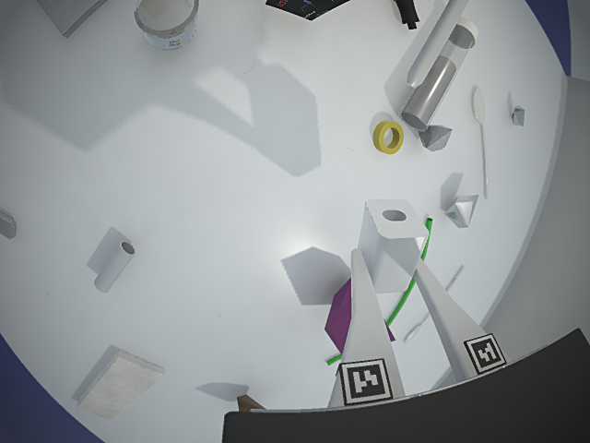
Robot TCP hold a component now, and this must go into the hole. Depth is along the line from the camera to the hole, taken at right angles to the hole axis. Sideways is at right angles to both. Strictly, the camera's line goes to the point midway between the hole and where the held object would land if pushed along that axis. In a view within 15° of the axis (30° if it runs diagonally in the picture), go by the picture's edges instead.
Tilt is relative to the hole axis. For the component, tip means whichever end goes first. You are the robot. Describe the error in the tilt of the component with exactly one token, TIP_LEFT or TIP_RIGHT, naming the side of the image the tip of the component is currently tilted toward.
TIP_LEFT
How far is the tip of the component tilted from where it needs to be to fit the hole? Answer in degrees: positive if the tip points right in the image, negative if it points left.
-23°
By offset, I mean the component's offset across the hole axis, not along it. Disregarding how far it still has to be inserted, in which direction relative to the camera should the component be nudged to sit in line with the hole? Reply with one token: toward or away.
toward
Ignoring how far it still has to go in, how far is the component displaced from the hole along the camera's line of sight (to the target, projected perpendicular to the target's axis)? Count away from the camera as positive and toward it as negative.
+4.1 mm
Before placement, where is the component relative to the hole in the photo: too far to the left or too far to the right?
It's too far to the left.
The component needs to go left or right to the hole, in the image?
Right
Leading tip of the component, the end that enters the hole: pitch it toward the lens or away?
Away
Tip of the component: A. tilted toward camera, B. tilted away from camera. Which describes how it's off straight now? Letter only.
A
